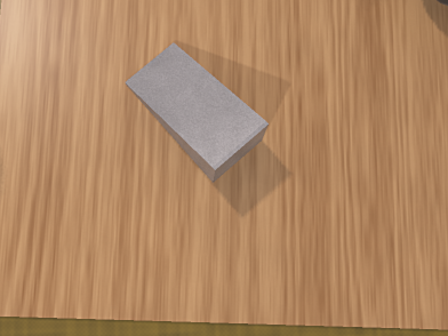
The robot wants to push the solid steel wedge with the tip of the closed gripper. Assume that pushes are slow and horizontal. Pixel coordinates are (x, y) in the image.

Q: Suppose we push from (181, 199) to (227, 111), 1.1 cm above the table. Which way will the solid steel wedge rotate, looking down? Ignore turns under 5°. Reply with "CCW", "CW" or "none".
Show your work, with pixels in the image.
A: In the image, it goes mostly up.
The center of mass is at (205, 120).
The push's line passes right of the center of mass.
Pushing up, right of the center of mass, turns it counterclockwise.
Answer: CCW
